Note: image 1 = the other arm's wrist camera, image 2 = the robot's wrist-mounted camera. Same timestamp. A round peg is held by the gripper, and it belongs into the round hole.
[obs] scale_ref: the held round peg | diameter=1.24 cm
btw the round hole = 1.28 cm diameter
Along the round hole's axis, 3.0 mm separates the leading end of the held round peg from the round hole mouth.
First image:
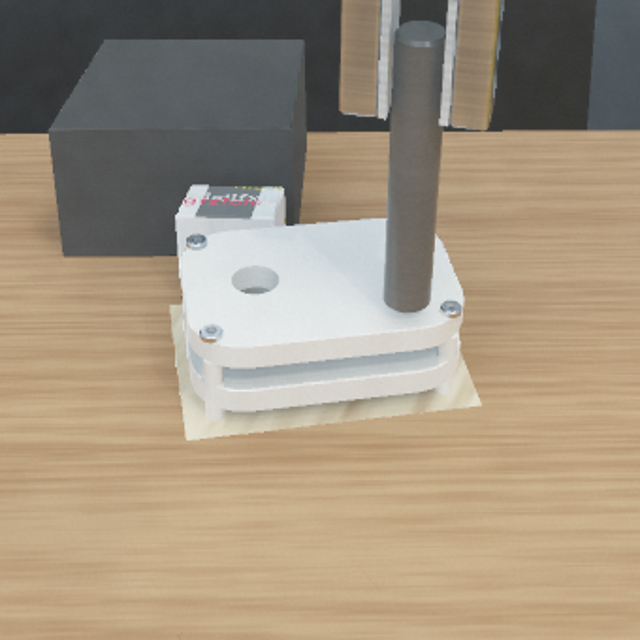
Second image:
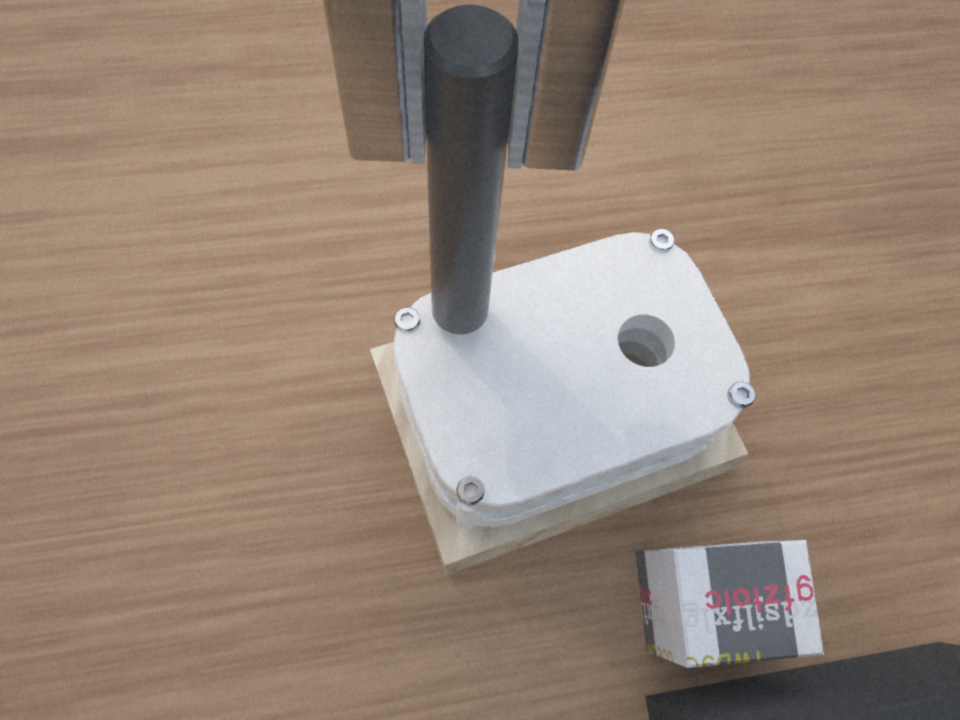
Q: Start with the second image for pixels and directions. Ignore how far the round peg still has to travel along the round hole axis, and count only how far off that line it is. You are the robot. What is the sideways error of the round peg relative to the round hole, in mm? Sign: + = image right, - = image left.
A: -41.0 mm
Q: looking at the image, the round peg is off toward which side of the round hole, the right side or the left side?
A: the left side
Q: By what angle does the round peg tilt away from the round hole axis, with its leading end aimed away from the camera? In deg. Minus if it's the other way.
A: -1
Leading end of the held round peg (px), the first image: (406, 300)
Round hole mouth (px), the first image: (255, 279)
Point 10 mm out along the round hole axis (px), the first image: (254, 249)
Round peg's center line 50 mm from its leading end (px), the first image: (416, 134)
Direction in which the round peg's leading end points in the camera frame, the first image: [-0.04, 0.81, 0.59]
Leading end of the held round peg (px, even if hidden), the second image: (460, 310)
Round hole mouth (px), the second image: (646, 340)
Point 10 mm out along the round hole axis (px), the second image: (657, 320)
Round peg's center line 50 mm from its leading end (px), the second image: (466, 166)
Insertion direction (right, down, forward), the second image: [-0.04, 0.38, 0.93]
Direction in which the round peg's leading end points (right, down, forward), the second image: [-0.04, 0.39, 0.92]
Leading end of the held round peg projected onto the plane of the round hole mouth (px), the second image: (459, 316)
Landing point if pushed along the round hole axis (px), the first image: (406, 309)
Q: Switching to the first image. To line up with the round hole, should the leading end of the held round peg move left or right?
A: Left
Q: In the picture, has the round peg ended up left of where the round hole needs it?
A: No
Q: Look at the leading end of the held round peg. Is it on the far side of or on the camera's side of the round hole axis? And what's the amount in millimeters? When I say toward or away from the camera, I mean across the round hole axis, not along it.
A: Camera's side, 12.0 mm
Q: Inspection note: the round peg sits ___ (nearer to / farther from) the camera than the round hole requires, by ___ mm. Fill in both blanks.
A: Nearer to, 12.0 mm
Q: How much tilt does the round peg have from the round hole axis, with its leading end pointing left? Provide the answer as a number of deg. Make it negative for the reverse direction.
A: 0
